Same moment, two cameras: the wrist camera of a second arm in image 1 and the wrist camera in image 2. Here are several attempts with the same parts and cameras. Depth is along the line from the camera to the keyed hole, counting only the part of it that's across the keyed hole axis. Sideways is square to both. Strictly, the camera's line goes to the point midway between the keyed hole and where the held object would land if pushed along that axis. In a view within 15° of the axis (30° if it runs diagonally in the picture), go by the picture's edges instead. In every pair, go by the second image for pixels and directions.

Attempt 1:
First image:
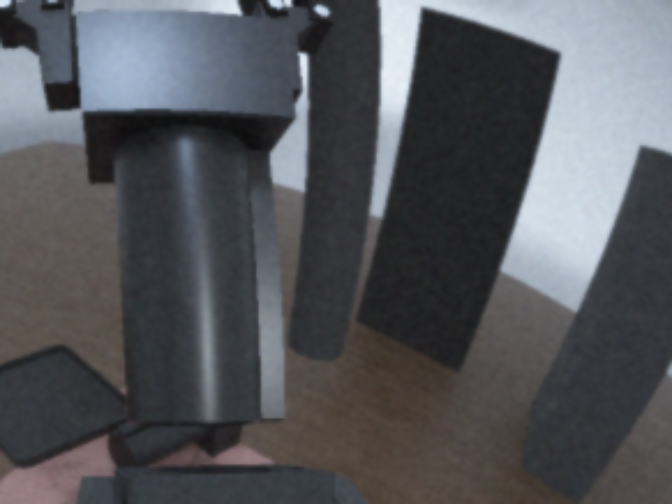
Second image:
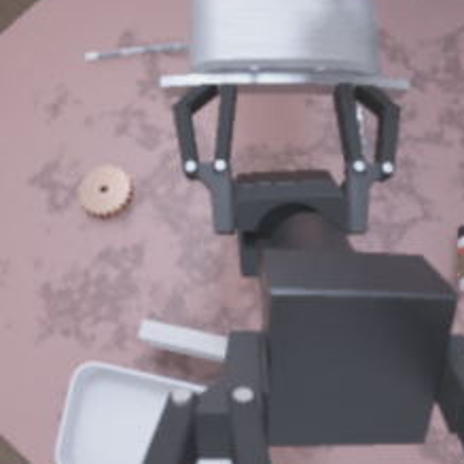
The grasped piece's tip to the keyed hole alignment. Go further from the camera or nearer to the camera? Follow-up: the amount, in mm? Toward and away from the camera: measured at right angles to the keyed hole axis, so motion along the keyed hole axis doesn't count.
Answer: nearer, 2.4 mm

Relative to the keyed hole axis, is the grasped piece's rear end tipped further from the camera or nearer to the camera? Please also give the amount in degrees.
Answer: nearer, 5 degrees
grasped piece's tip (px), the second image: (308, 249)

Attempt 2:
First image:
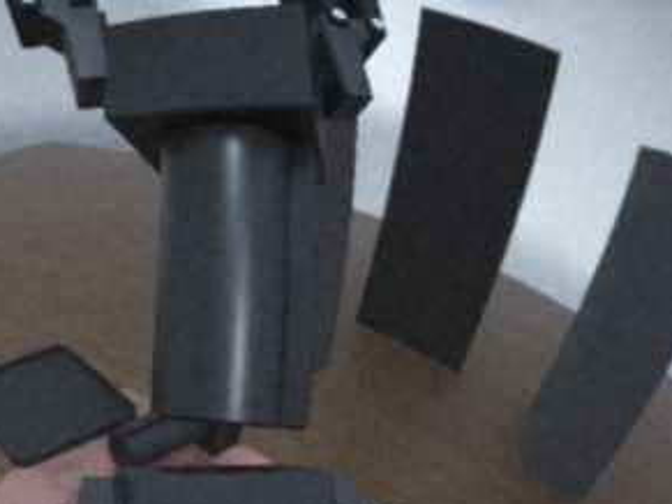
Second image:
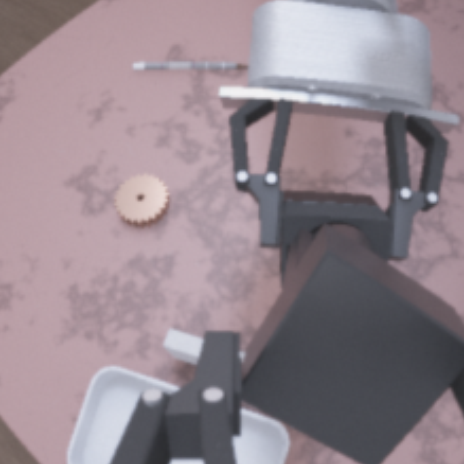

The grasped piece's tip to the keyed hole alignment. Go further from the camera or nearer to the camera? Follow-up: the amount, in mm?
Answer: further, 2.2 mm

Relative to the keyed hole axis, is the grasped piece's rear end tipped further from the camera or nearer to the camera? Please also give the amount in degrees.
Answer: nearer, 6 degrees
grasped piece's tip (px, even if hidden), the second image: (339, 261)

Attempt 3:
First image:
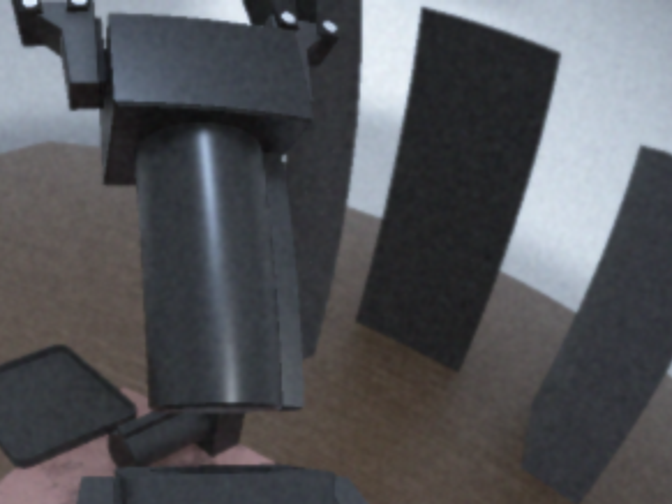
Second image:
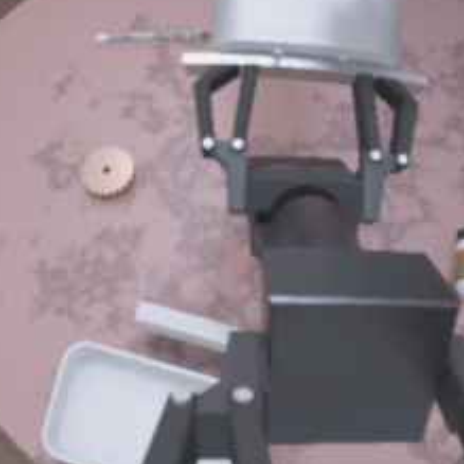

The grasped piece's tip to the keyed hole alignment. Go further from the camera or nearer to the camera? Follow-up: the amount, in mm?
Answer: 0.0 mm

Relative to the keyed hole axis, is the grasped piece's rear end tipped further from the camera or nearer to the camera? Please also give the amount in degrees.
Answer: 0 degrees
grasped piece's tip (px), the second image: (310, 232)
